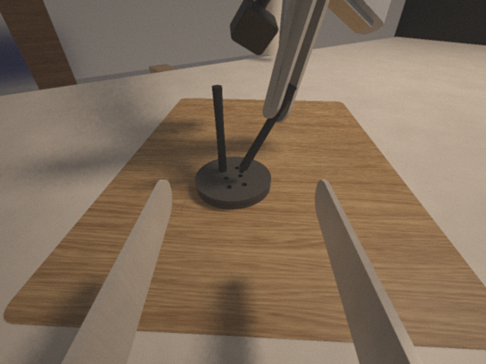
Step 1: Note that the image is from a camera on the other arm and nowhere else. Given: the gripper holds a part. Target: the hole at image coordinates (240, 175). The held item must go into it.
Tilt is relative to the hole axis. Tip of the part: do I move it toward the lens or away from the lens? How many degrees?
Away from the lens, 7°

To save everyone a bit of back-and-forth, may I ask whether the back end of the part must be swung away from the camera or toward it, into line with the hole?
Toward

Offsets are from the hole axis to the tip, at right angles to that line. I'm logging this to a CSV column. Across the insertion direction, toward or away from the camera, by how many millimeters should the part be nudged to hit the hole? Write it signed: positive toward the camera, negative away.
-6

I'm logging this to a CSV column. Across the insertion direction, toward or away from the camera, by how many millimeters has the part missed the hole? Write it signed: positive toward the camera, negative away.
6

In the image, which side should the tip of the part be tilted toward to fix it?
Right
